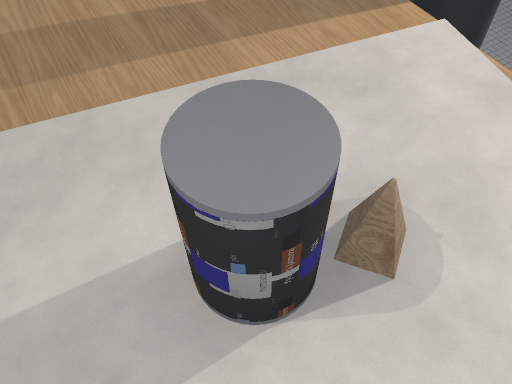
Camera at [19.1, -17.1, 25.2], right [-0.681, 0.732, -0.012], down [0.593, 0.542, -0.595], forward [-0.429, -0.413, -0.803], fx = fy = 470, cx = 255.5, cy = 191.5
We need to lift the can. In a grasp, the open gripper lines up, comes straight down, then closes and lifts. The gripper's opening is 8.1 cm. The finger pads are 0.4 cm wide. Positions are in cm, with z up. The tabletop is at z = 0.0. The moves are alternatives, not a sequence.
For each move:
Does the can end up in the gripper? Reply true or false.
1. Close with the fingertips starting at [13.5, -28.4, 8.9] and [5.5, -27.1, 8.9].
true
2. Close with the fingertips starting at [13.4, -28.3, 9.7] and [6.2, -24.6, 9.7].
true
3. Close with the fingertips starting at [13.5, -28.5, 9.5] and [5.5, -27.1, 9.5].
true
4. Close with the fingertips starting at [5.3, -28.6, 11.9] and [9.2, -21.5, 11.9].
false
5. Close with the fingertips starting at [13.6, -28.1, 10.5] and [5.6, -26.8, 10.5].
true
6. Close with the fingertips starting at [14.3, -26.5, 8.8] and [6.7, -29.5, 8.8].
true
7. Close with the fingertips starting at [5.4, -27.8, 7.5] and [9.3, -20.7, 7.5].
false
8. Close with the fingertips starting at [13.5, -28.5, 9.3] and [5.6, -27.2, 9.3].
true
